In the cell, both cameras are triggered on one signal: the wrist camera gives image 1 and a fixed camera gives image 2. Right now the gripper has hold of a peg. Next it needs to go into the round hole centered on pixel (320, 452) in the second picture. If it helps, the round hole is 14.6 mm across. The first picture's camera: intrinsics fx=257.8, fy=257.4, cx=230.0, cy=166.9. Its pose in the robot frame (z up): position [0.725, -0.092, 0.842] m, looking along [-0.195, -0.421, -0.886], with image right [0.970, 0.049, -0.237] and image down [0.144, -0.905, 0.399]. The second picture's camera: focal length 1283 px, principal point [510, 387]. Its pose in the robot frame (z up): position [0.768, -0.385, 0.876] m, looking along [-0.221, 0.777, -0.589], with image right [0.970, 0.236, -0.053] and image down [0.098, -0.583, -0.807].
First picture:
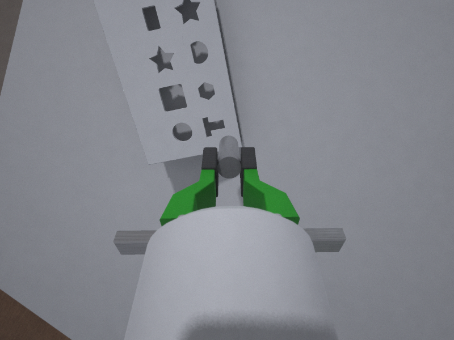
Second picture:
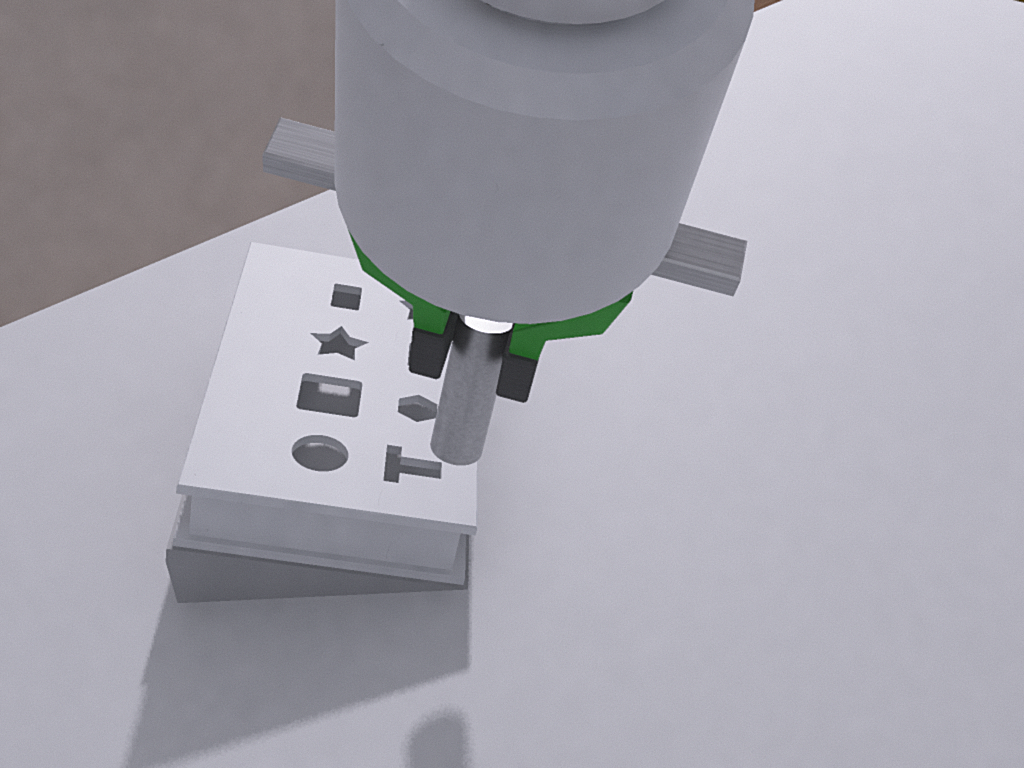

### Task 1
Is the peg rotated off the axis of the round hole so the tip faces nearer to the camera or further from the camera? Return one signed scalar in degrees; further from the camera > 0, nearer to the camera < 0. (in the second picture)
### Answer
2
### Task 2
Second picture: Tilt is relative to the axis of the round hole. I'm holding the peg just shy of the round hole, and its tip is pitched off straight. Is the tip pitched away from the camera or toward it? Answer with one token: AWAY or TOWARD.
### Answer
AWAY
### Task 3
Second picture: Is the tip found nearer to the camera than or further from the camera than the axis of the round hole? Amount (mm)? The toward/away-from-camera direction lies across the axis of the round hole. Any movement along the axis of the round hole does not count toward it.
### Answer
nearer, 9.3 mm
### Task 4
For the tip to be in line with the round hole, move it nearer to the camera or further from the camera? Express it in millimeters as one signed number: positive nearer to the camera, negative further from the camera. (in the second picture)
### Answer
-9.3
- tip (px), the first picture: [228, 144]
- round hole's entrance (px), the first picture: [182, 132]
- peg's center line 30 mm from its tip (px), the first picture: [229, 160]
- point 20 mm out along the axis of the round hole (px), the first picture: [177, 139]
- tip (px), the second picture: [456, 447]
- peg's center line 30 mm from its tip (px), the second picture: [478, 350]
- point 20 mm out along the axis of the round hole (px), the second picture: [329, 391]
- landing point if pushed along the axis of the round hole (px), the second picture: [444, 499]
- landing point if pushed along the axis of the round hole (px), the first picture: [228, 138]
